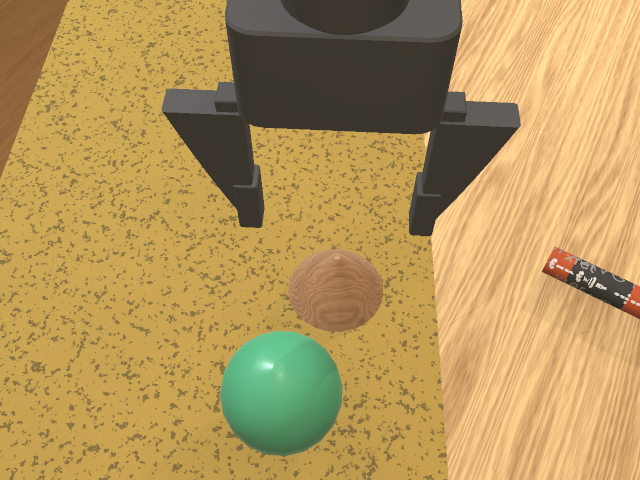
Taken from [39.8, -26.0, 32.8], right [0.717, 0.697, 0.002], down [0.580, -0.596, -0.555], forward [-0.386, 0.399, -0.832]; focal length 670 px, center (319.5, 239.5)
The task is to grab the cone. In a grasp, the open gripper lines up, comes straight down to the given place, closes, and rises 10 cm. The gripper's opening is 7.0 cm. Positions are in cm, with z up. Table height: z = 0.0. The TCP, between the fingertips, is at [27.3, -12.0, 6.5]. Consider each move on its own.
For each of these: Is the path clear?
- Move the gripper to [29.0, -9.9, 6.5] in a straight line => Yes.
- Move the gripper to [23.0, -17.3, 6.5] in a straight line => Yes.
